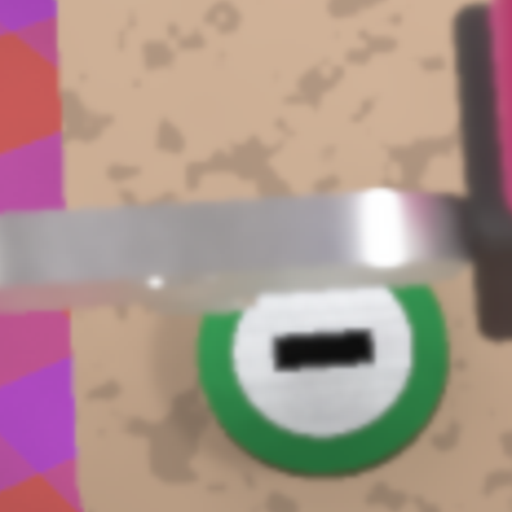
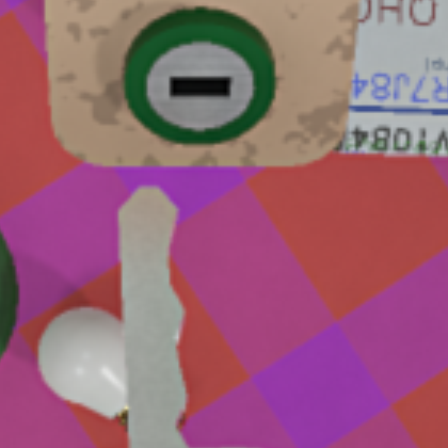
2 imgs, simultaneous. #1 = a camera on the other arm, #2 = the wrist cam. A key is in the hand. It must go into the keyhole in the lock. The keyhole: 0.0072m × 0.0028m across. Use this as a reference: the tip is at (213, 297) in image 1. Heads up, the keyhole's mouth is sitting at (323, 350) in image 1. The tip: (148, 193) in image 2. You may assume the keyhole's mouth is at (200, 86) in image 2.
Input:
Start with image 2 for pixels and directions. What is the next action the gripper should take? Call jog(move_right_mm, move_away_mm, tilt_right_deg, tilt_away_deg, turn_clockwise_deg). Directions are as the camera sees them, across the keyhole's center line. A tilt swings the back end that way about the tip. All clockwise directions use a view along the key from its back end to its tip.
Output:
jog(5.9, 0.2, -3, -11, 0)
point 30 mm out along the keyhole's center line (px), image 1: (294, 251)
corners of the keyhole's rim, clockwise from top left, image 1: (271, 334), (373, 327), (375, 365), (273, 373)
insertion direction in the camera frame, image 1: [-0.13, 0.23, 0.97]
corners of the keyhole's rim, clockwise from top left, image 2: (169, 77), (231, 77), (230, 96), (169, 96)
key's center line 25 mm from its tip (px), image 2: (161, 399)
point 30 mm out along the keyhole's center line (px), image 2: (207, 267)
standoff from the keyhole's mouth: 18.9 mm
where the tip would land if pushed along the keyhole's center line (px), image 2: (149, 86)
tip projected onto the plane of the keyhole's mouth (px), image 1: (239, 355)
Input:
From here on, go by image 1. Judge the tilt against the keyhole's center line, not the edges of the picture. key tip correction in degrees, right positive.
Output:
4
